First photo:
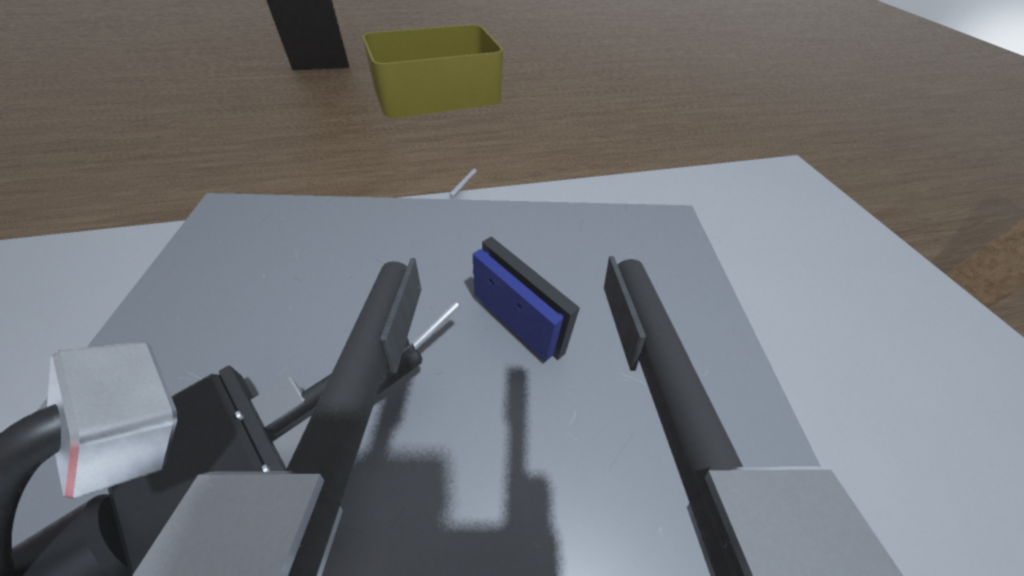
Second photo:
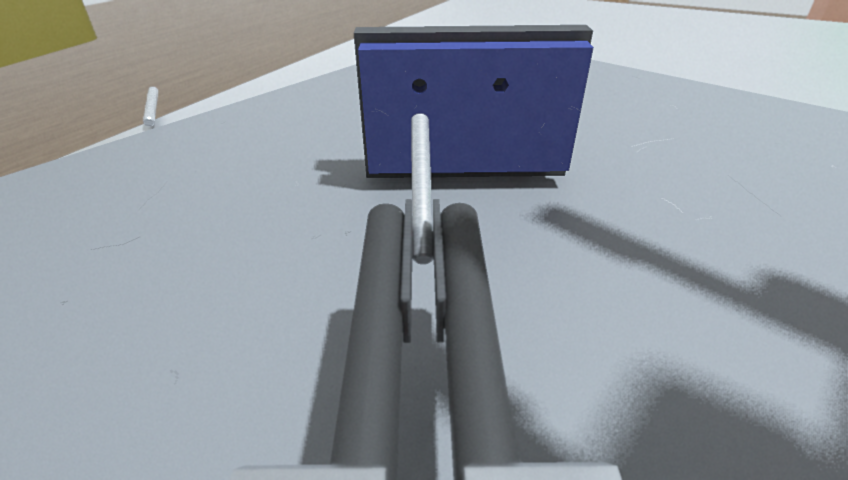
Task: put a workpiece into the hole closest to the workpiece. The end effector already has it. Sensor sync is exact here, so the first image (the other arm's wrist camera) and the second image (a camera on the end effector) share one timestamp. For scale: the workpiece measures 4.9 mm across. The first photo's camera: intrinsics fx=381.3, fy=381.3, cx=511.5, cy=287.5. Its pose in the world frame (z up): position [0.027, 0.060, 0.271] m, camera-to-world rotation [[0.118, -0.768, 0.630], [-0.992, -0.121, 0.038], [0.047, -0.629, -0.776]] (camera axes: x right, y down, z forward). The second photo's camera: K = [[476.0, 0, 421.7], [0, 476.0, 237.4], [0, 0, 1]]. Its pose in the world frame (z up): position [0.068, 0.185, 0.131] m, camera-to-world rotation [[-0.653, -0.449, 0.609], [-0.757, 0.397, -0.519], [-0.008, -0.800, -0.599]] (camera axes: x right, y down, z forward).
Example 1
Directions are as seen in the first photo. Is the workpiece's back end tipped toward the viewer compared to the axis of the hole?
no
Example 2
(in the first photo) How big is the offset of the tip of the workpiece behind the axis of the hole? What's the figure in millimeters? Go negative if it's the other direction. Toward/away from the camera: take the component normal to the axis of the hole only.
0
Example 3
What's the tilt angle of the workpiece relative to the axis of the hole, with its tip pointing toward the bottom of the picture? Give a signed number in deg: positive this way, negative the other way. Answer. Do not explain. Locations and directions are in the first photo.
-10
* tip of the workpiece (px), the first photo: [458, 303]
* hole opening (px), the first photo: [491, 282]
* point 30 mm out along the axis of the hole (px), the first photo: [455, 305]
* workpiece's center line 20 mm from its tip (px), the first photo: [434, 326]
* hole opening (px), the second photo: [419, 86]
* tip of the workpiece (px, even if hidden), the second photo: [419, 119]
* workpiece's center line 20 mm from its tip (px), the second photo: [421, 171]
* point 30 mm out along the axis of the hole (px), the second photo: [419, 123]
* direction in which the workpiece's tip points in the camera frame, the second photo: [-0.02, -0.83, 0.56]
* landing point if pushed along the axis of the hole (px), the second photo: [419, 86]
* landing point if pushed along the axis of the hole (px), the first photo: [491, 281]
